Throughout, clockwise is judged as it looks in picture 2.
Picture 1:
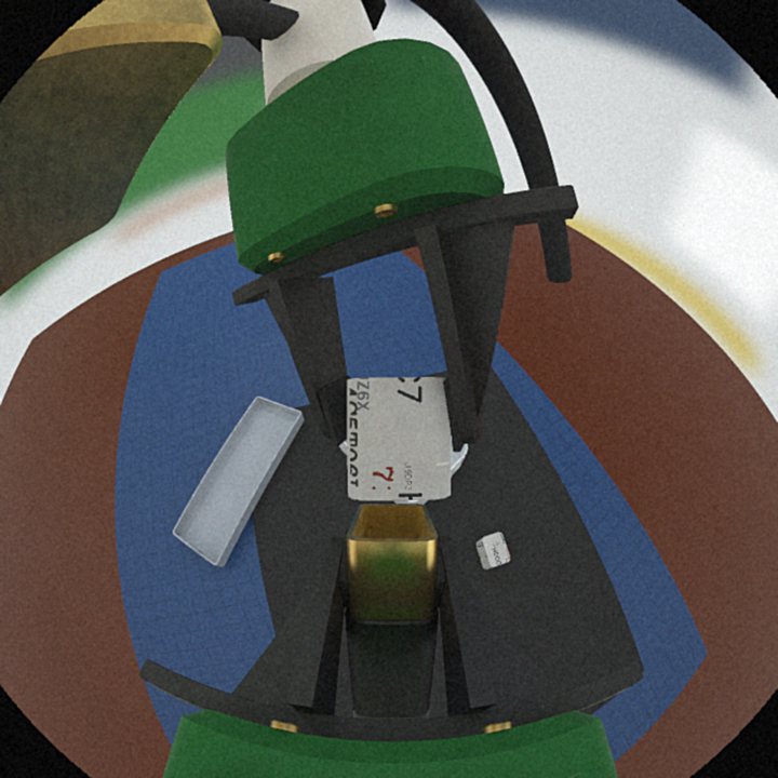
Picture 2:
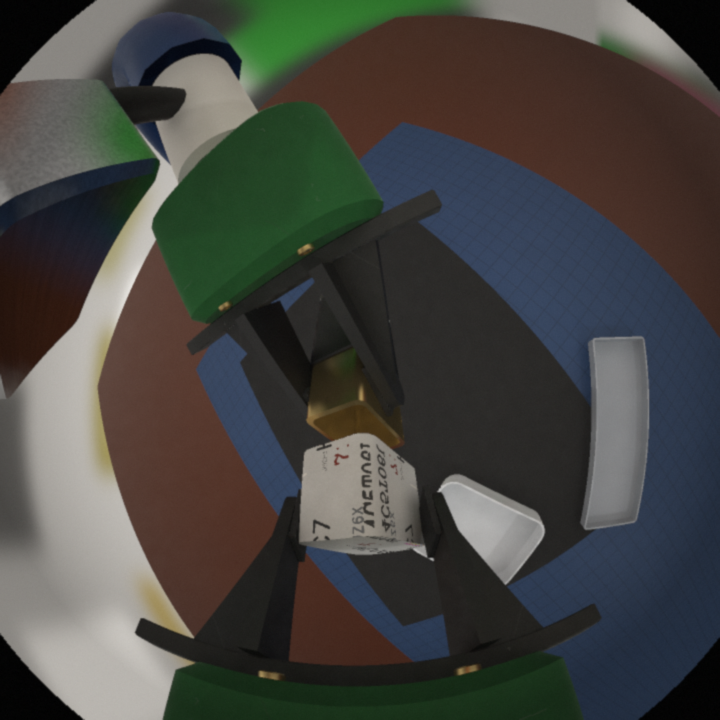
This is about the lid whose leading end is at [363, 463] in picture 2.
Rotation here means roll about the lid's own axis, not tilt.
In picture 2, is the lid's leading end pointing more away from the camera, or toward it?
Away

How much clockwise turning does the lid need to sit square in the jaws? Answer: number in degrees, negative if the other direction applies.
30
